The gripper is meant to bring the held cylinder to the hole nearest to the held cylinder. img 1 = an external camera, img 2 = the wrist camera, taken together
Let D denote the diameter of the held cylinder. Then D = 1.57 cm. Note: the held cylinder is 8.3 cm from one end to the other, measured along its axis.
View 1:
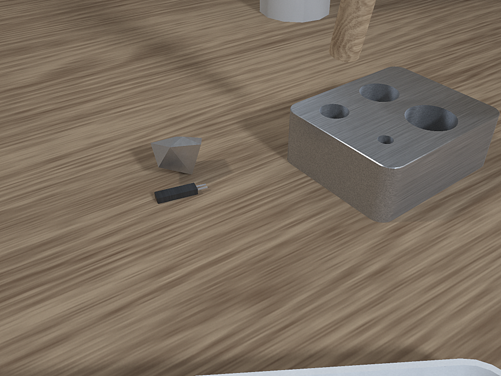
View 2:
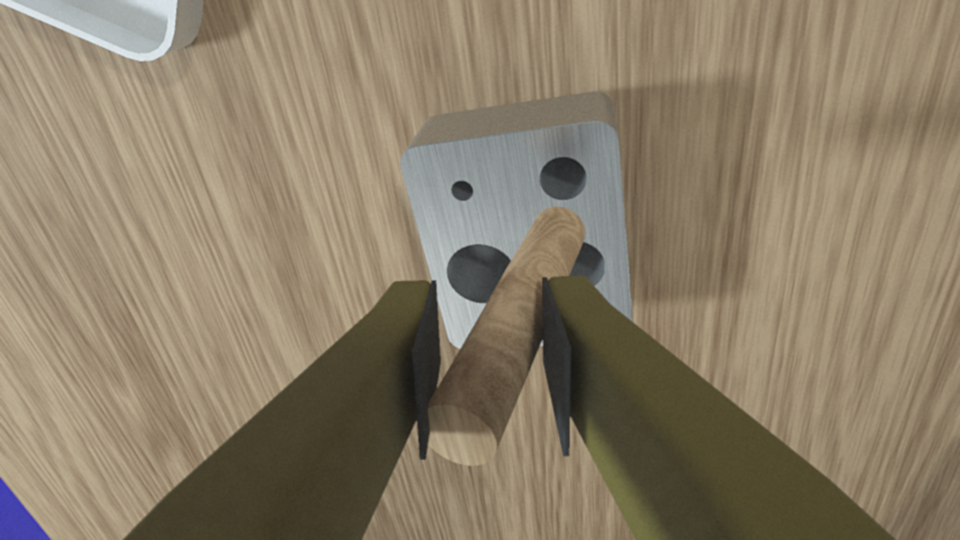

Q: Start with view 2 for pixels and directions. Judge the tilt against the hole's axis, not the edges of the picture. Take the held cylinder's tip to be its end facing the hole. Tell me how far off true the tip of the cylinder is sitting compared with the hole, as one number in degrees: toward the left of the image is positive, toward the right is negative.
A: -11°

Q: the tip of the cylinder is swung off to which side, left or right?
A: right

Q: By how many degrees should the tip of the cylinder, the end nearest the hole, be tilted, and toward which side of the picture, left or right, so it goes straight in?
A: 11° to the left

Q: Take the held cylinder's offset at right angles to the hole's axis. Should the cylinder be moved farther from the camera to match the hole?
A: No

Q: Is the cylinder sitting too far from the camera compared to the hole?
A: Yes
